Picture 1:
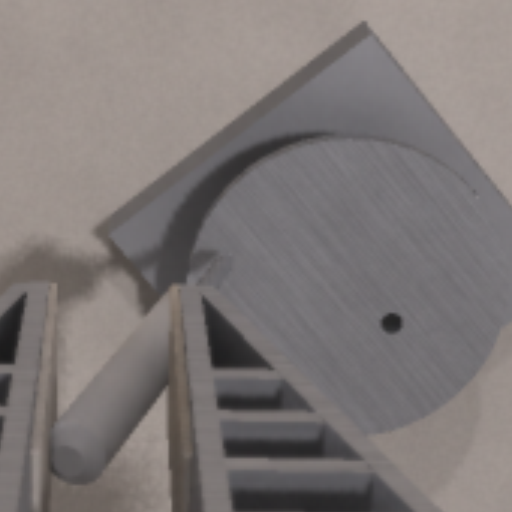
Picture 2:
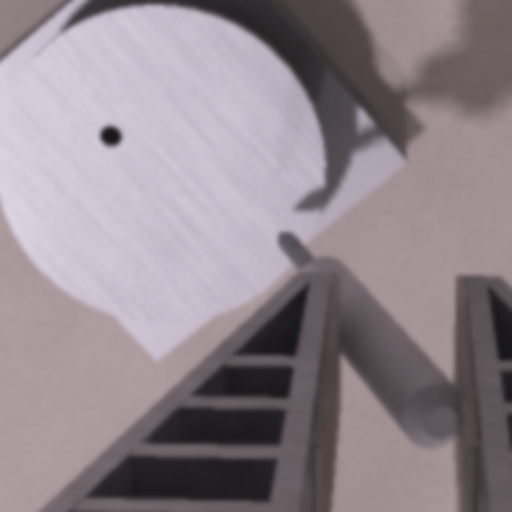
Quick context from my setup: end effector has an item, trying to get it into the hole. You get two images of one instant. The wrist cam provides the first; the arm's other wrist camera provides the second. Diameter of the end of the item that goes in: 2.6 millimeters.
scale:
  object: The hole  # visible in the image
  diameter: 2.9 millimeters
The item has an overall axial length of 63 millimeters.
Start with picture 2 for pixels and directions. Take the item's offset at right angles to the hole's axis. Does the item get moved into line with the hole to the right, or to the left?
left

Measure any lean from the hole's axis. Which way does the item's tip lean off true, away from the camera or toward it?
Away

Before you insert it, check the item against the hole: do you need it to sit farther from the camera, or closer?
Closer

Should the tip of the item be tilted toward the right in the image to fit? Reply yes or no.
yes
